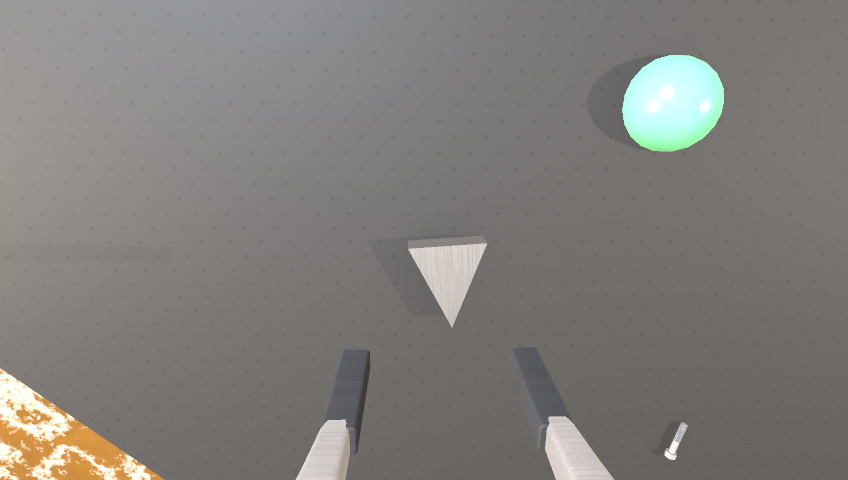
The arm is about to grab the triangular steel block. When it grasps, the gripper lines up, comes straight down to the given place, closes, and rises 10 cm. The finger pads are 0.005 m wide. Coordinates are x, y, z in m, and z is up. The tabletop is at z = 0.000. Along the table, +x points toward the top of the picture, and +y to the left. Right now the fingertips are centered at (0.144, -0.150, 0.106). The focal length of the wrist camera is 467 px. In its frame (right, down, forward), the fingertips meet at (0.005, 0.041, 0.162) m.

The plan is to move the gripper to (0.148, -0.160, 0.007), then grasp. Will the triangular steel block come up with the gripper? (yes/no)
yes
